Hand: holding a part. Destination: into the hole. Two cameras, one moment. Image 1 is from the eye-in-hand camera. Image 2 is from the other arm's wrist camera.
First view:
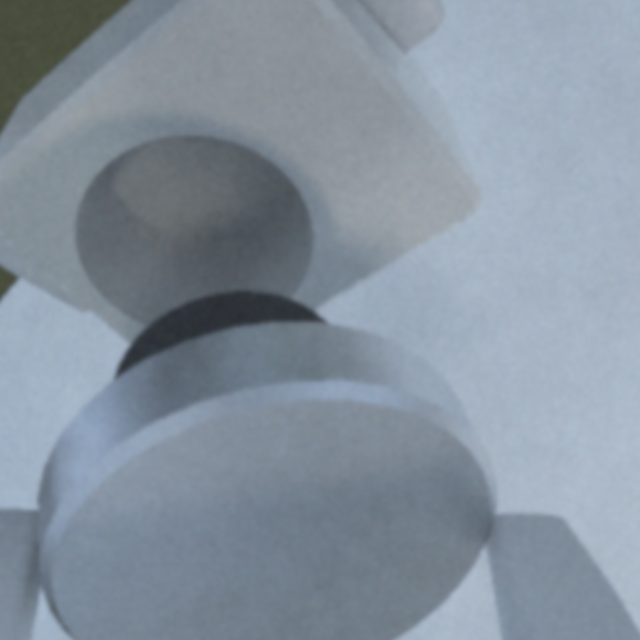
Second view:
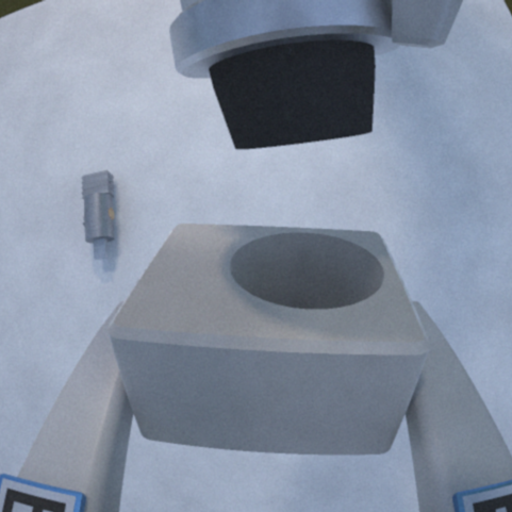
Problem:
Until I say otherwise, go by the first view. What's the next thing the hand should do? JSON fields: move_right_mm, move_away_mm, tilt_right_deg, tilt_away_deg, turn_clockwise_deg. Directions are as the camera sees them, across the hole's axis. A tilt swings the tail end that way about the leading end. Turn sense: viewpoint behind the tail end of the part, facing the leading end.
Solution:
{"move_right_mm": -6.0, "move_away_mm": -3.2, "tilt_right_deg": -12, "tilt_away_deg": 3, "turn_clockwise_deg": 0}
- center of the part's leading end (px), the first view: [231, 390]
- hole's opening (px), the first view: [193, 242]
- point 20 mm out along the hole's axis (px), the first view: [180, 341]
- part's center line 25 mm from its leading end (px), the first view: [278, 569]
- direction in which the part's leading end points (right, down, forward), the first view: [-0.20, -0.67, 0.72]
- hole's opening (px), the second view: [307, 264]
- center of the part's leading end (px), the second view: [303, 138]
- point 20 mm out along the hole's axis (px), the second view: [314, 165]
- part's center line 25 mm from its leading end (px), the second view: [283, 12]
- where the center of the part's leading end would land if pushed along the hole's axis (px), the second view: [297, 249]
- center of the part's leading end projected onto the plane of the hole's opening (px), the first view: [237, 267]
